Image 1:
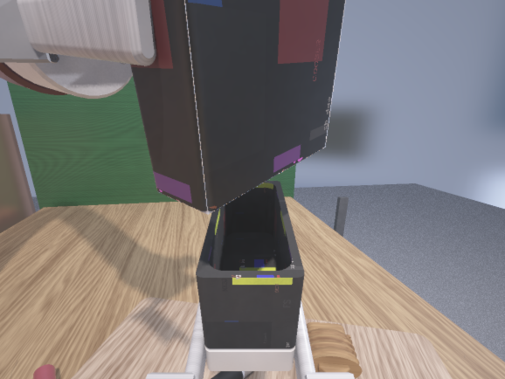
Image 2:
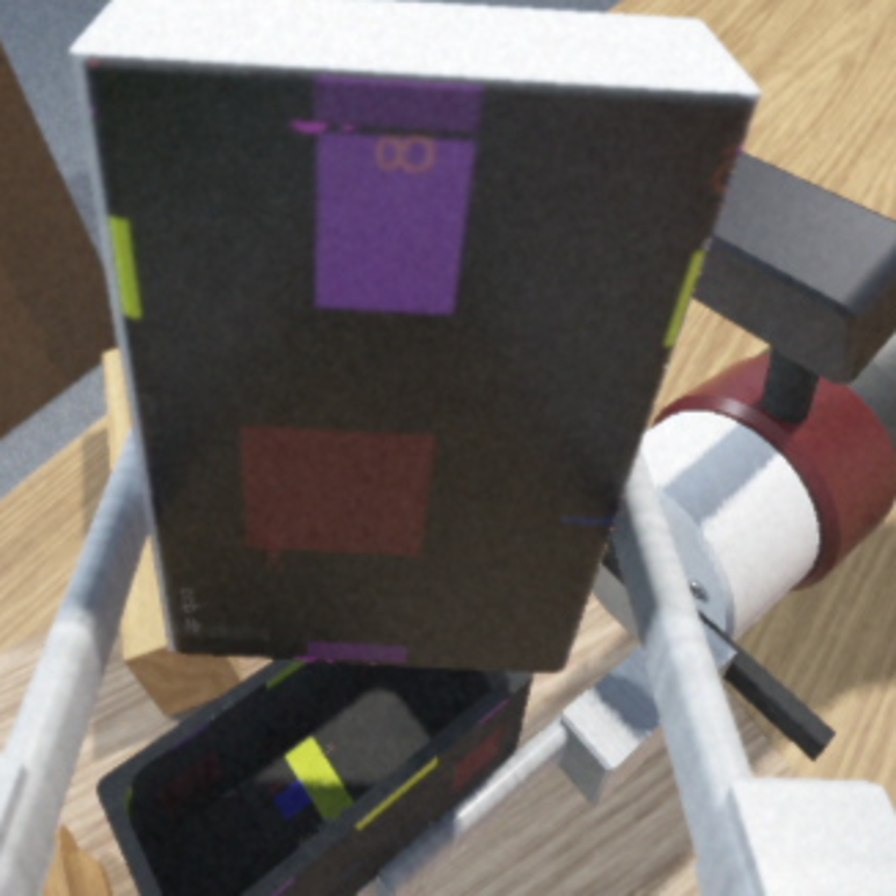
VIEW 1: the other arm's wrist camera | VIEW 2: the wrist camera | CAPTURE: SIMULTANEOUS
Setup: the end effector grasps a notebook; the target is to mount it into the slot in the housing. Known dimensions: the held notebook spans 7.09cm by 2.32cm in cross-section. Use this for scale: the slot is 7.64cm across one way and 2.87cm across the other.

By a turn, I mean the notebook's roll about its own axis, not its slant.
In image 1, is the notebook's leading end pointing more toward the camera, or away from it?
Away
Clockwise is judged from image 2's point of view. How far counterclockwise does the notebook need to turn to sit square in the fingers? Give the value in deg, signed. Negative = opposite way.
0
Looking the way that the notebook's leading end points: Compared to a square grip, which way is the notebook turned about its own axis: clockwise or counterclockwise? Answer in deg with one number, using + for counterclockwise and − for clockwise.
0
